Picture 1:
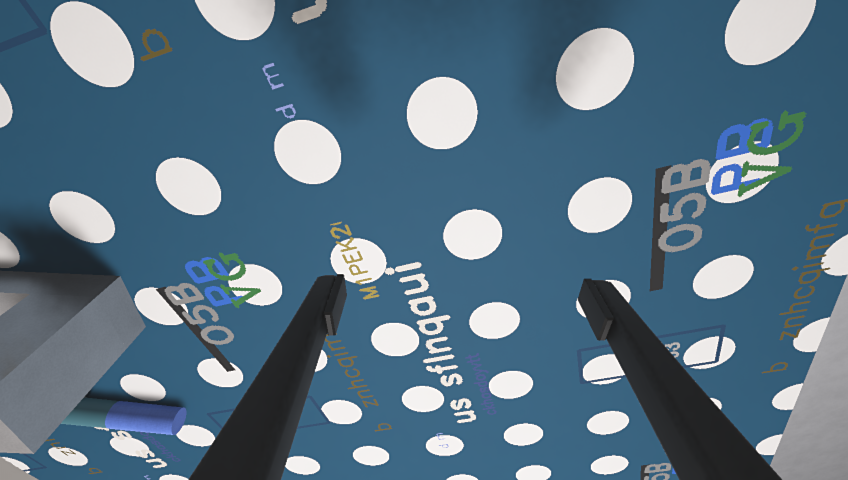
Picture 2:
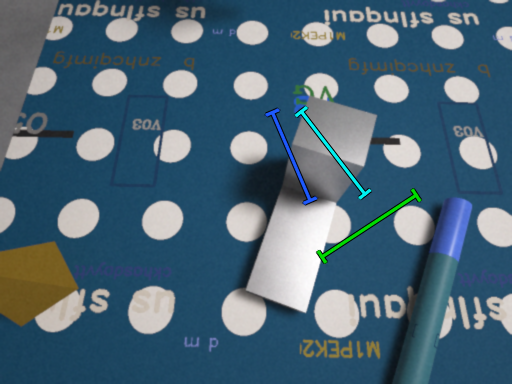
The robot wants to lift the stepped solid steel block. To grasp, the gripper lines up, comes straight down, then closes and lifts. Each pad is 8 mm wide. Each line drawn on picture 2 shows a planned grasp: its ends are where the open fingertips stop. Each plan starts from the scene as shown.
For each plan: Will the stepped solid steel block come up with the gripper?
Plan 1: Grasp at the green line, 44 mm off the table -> No
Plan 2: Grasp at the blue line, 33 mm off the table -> No
